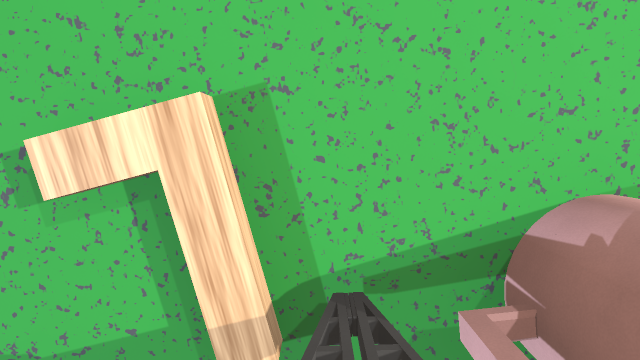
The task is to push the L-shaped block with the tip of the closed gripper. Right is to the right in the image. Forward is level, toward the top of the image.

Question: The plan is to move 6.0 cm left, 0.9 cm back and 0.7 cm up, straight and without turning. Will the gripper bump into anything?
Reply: Yes

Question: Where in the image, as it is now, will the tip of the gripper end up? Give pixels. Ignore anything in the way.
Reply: (202, 328)

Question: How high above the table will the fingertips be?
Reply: 1.7 cm
